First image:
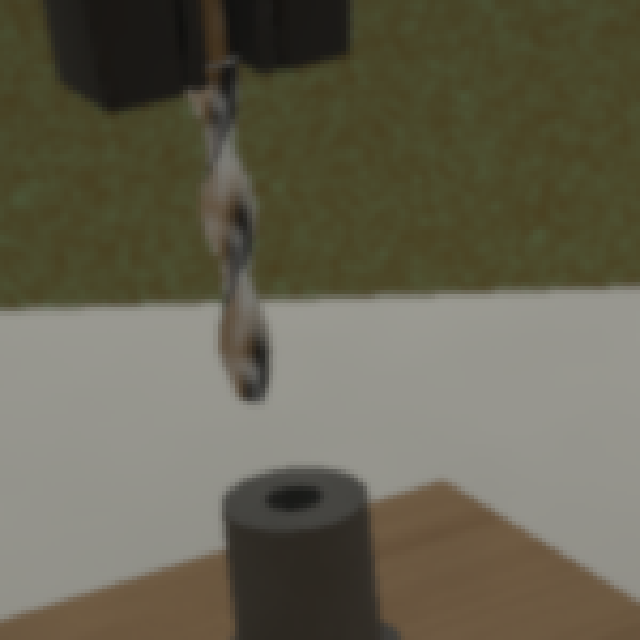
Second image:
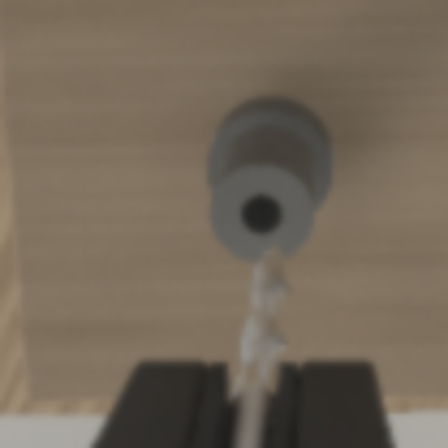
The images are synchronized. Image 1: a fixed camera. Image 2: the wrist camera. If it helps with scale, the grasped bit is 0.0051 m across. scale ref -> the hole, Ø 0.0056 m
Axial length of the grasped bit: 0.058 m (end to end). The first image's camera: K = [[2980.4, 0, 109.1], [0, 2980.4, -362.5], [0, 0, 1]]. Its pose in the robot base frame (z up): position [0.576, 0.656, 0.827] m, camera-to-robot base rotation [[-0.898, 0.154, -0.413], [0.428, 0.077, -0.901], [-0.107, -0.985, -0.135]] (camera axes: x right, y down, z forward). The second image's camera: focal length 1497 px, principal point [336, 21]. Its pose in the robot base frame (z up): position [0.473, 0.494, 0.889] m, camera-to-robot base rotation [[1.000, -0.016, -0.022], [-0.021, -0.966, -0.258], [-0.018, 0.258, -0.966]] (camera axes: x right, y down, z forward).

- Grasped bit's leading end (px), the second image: [274, 264]
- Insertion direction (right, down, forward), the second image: [0.02, -0.26, 0.97]
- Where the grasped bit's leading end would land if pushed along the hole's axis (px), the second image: [279, 232]
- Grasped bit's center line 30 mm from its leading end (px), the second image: [257, 395]
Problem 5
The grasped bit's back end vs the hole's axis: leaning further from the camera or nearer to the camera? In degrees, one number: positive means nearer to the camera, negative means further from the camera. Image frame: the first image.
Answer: -2.5
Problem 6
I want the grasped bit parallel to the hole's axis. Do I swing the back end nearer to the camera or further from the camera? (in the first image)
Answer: Nearer
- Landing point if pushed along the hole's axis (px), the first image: [260, 495]
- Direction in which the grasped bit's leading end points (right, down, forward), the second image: [0.02, -0.30, 0.95]
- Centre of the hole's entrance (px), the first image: [294, 498]
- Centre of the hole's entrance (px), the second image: [261, 214]
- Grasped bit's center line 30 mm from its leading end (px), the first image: [212, 80]
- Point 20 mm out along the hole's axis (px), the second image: [250, 280]
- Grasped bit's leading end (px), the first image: [250, 395]
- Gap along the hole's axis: 9.8 mm
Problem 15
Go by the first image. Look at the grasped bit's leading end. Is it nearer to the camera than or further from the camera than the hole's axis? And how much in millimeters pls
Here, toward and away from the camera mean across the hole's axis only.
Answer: Further, 1.4 mm
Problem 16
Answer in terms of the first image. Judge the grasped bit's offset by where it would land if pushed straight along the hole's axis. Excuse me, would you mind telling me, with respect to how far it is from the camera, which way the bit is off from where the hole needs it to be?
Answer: Too far from the camera
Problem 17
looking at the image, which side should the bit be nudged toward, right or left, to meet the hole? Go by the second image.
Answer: left
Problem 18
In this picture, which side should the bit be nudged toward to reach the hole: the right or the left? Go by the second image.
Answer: It should be nudged toward the left.
